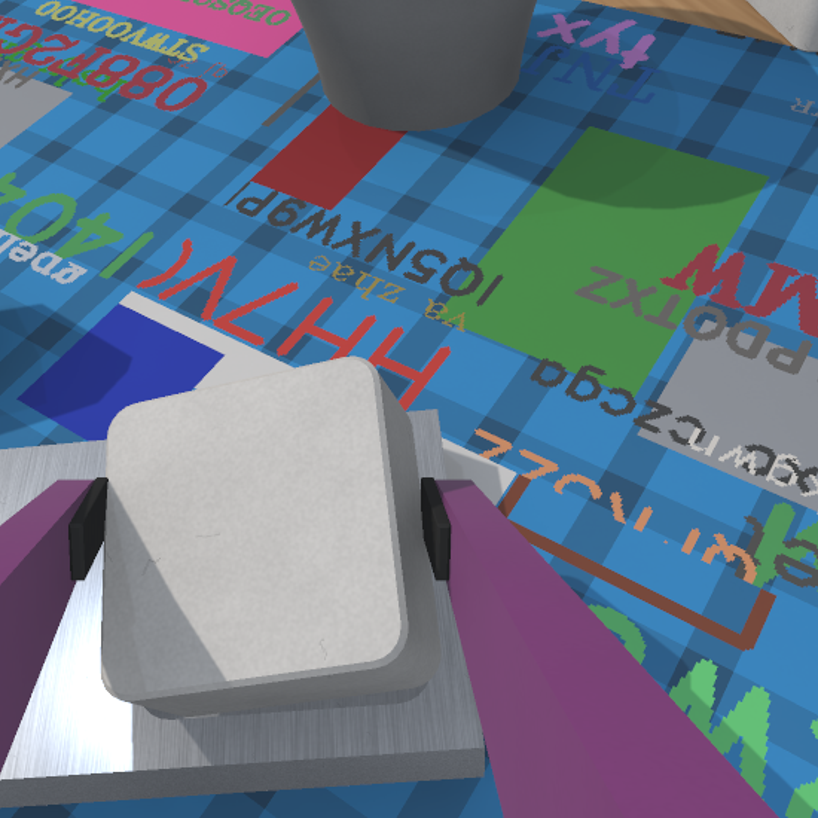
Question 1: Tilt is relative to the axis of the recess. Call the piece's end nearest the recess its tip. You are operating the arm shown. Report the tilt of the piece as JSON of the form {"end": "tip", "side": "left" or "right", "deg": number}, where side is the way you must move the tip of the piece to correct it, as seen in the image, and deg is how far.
{"end": "tip", "side": "left", "deg": 16}
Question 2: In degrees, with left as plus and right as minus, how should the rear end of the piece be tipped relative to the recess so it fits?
-16°
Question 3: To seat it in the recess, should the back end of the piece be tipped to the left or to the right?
right
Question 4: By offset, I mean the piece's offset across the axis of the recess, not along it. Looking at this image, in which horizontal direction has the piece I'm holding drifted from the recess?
To the right.
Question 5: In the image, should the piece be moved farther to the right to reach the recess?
No
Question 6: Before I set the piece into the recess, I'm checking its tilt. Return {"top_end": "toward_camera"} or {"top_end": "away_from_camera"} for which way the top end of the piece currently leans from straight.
{"top_end": "toward_camera"}
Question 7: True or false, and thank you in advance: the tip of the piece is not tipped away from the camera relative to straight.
False
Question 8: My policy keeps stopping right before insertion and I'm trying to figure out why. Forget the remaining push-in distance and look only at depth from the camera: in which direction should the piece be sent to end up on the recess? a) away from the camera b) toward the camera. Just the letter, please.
a
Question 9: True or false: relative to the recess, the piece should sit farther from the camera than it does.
True
